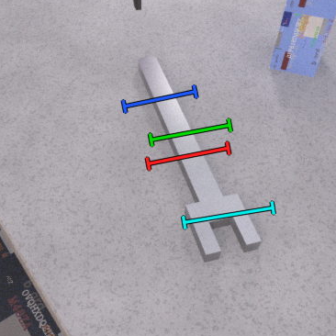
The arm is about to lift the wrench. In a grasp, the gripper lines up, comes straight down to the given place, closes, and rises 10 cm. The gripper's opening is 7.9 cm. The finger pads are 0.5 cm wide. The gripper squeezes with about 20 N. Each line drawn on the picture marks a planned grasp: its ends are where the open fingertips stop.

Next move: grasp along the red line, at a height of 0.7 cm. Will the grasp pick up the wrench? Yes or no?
Yes
